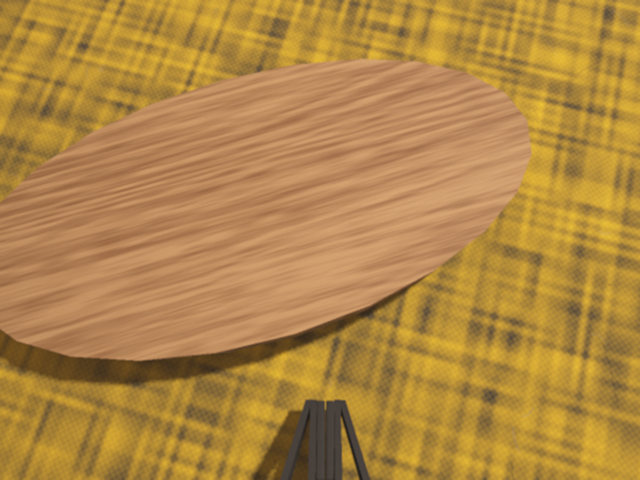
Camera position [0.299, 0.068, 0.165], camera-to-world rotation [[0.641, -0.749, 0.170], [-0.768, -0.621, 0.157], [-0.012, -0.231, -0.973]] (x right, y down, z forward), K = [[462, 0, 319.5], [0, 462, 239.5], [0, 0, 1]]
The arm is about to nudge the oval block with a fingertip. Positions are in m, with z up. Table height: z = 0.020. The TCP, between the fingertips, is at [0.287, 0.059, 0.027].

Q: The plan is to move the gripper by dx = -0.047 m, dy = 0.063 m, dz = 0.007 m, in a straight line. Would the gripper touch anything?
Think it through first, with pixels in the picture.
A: Path of the gripper's tip: [325, 403] to [37, 389]
Height above the table: 0.007 m to 0.014 m
Nothing is in the way.
Answer: No
